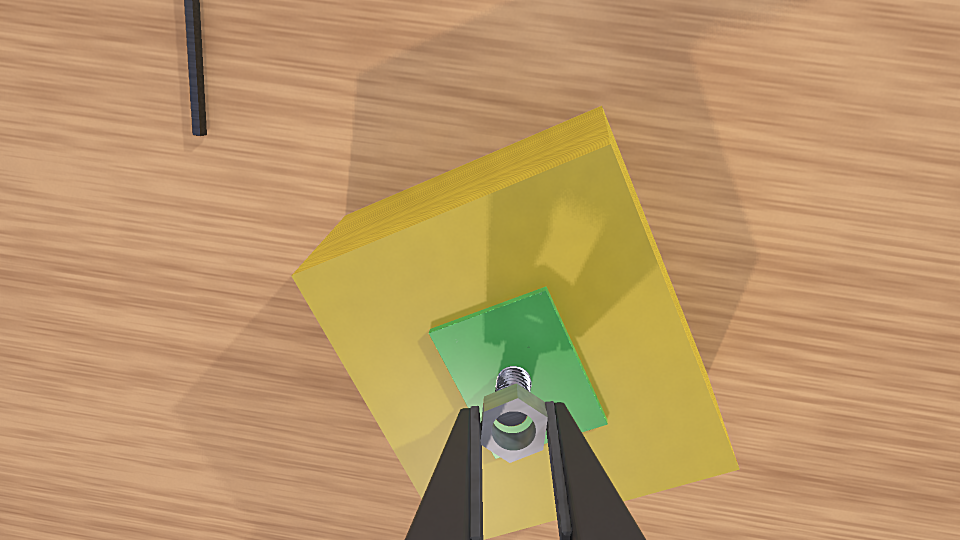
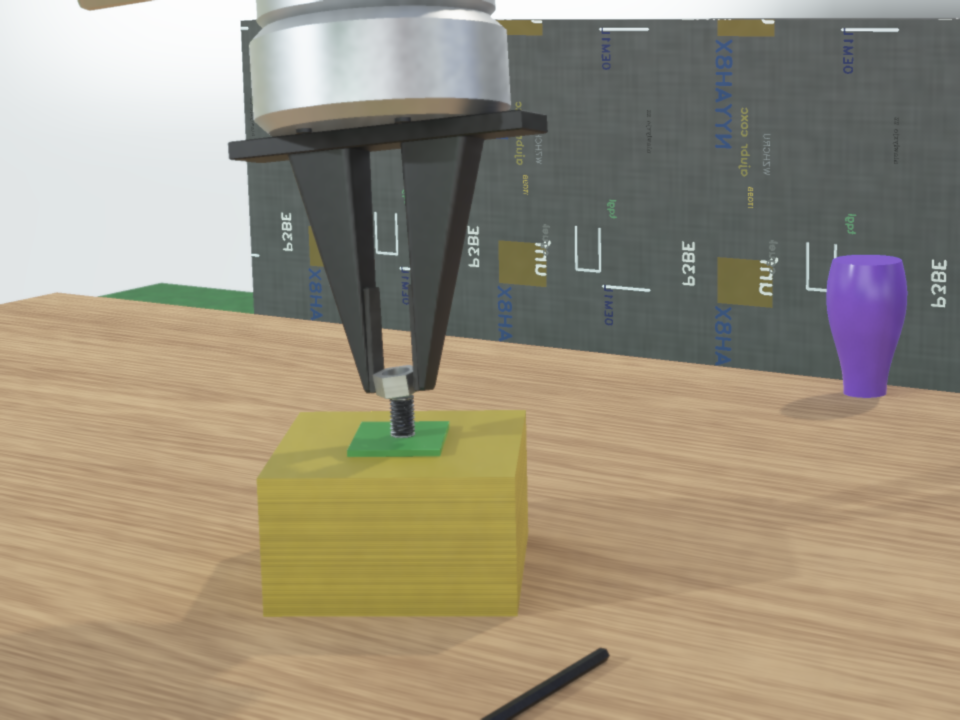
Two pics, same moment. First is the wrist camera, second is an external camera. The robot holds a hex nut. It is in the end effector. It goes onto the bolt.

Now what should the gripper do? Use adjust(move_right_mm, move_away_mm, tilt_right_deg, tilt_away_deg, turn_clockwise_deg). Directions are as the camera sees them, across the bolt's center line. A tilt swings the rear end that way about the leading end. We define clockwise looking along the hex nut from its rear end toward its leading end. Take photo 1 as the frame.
adjust(-0.6, 0.2, -5, 6, 0)
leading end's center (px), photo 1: [512, 414]
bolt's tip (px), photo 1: [510, 411]
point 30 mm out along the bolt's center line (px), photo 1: [497, 510]
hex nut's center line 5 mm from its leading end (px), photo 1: [513, 426]
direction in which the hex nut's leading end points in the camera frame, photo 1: [0.01, -0.30, 0.95]
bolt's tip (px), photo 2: [401, 395]
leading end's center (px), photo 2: [399, 392]
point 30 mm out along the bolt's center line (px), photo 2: [398, 301]
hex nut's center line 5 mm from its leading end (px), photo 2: [396, 377]
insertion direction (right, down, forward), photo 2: [0.02, 0.98, 0.21]
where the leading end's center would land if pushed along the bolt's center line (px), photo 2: [399, 395]
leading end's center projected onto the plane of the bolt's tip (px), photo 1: [512, 411]
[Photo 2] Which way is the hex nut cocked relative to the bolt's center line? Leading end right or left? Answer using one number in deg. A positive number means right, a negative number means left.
8
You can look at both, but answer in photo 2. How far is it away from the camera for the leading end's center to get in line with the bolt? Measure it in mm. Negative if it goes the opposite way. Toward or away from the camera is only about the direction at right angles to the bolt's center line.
-0.2
